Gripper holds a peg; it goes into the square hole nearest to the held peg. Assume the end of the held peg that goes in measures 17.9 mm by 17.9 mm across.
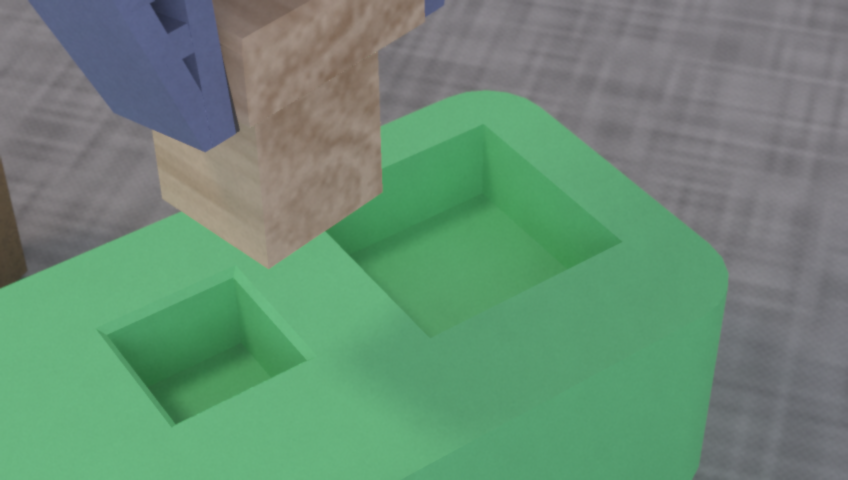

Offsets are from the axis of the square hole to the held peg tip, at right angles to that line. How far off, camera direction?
7.0 mm too close to the camera.
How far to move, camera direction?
7.0 mm away from the camera.
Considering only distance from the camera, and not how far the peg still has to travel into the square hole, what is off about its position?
It is too close to the camera
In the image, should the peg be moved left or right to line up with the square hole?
Left
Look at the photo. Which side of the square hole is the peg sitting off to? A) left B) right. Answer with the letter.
B
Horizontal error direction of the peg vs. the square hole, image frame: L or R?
R
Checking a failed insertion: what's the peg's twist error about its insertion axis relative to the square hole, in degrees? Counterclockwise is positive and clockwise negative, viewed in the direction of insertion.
12°
